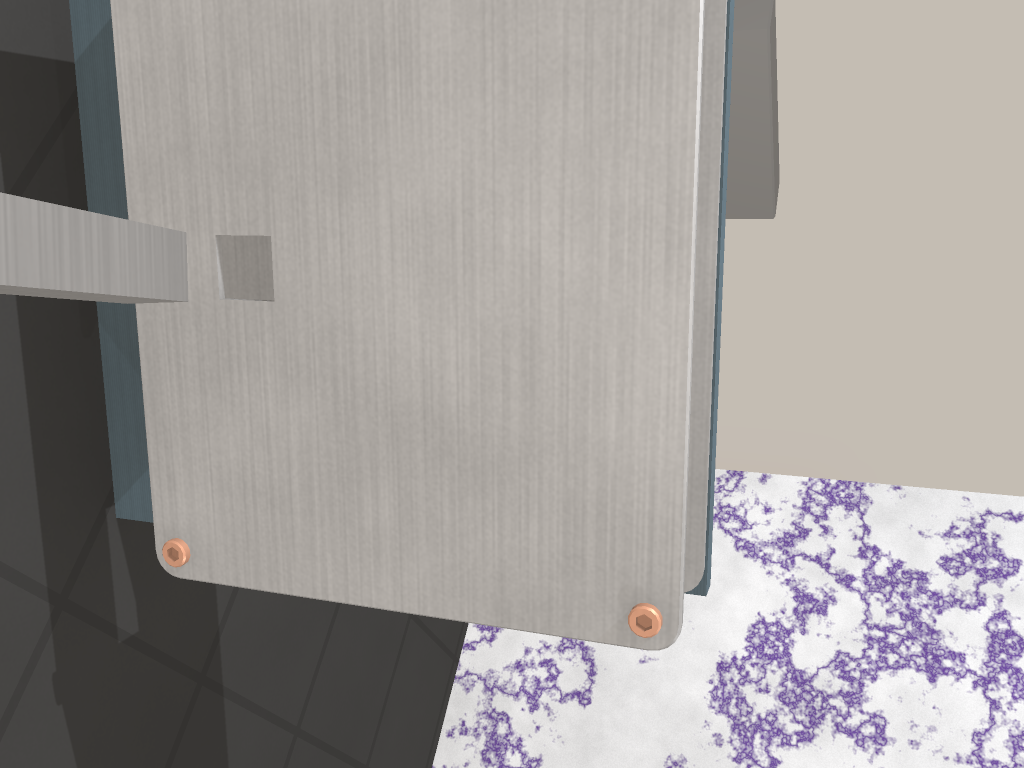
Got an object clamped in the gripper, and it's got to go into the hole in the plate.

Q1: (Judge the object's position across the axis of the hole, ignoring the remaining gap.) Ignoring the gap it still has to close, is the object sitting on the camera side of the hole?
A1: Yes
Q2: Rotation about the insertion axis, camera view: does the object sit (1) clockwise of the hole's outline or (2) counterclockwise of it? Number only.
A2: 2
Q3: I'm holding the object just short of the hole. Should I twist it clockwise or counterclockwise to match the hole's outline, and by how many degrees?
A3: Clockwise, 4 degrees.
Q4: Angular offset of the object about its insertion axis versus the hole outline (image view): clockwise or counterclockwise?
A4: counterclockwise
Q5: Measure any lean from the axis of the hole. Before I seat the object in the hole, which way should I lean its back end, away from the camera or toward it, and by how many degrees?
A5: Away from the camera, by 7 degrees.
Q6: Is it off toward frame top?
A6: Yes
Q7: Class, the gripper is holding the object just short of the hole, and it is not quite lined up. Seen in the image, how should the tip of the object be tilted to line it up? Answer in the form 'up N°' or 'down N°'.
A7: up 9°
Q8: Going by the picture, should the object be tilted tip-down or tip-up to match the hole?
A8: tip-up
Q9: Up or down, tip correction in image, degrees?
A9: Up 9°
